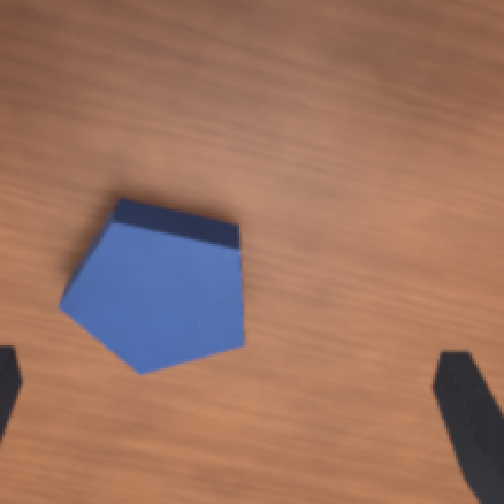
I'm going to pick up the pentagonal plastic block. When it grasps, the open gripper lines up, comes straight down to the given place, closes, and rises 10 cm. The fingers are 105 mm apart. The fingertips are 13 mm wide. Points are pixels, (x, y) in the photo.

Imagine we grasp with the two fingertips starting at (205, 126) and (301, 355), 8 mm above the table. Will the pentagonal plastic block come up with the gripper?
No.
